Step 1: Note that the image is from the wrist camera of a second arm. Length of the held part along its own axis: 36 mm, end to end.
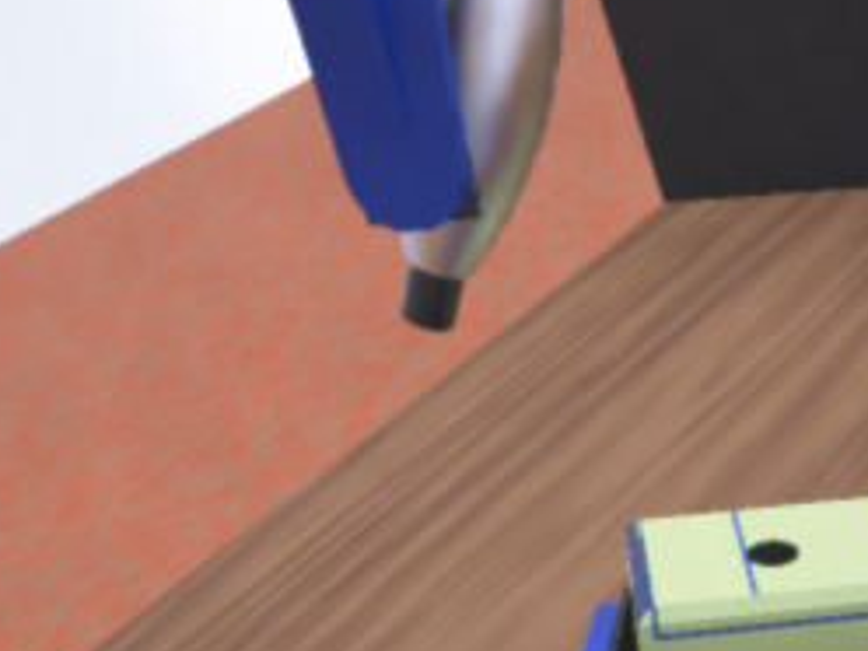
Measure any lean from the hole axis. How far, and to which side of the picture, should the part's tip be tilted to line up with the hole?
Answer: 21° to the right
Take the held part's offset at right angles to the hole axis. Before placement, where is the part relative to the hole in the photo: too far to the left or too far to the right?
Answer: It's too far to the left.
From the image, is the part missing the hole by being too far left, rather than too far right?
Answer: Yes
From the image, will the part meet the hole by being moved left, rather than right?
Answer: No
